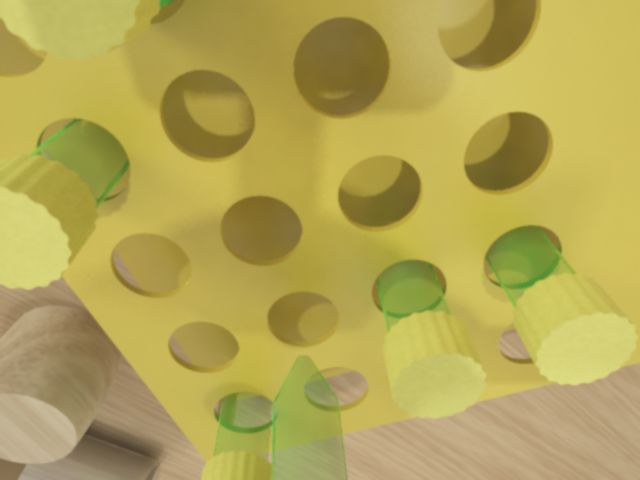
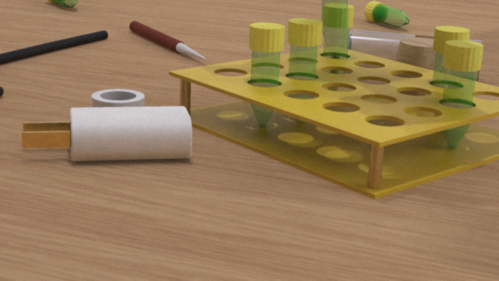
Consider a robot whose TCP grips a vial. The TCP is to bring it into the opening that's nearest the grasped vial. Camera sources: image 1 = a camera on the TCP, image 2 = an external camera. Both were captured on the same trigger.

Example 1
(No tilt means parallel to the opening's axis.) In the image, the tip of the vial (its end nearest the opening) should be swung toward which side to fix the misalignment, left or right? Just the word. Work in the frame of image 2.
left
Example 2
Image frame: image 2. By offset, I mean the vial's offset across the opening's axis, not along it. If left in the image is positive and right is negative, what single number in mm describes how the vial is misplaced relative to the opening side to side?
+2 mm
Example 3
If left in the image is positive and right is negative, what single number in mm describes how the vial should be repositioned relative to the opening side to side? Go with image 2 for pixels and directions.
-2 mm
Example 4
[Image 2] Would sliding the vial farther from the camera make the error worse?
Yes
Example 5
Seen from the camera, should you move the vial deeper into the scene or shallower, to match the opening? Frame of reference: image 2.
Shallower
